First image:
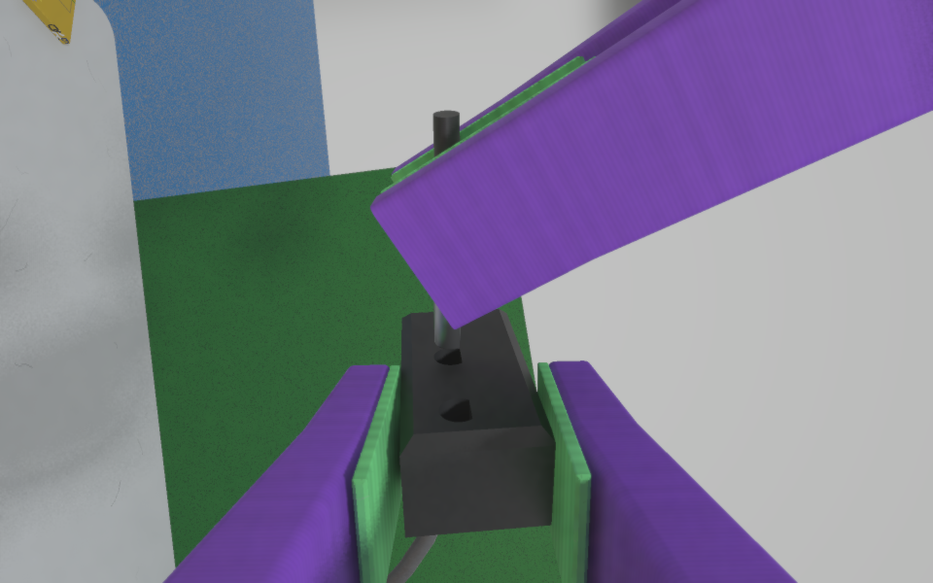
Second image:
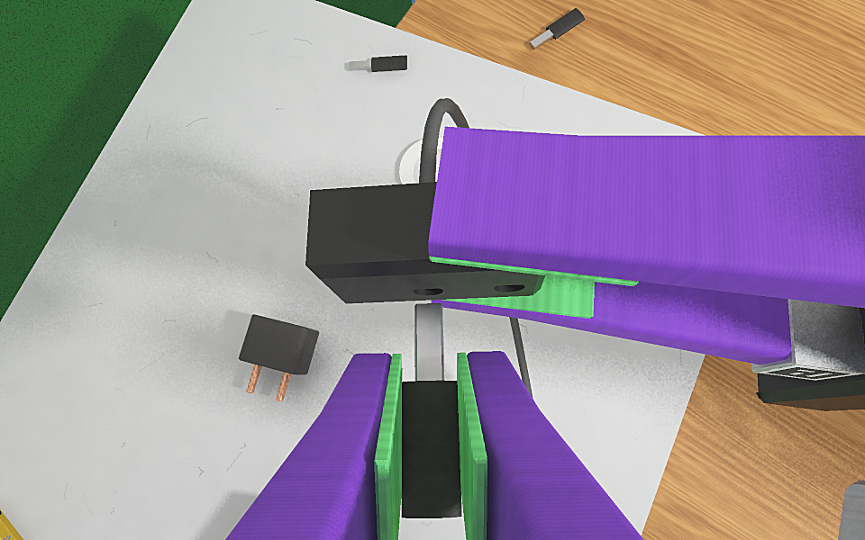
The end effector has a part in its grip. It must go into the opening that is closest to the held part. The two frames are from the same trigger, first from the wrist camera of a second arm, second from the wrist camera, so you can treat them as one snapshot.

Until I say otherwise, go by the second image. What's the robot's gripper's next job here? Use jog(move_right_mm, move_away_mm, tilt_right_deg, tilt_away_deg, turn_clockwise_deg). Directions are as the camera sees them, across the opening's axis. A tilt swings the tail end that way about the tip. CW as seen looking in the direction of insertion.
jog(0.0, 0.0, 0, 0, -6)
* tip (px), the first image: (450, 341)
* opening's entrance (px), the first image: (450, 356)
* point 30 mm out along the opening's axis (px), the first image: (447, 197)
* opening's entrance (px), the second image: (428, 291)
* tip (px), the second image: (428, 305)
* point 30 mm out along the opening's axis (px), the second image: (430, 441)
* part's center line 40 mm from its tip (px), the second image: (431, 515)
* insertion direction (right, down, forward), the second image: [-0.02, -0.95, 0.31]
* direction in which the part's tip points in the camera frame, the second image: [-0.02, -0.95, 0.31]
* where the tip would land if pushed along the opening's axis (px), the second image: (428, 291)
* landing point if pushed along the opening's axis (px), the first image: (451, 356)
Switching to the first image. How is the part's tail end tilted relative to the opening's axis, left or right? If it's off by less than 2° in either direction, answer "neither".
neither
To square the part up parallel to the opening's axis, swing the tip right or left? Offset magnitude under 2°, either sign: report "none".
none
